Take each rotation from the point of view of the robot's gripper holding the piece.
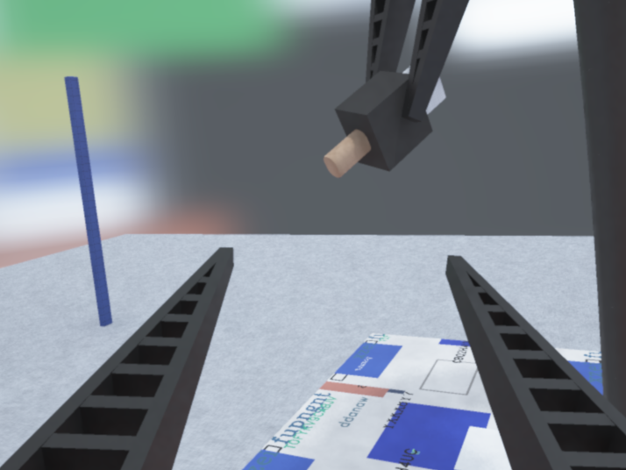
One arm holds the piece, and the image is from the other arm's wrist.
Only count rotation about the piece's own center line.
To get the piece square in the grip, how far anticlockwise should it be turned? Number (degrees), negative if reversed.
-14.2
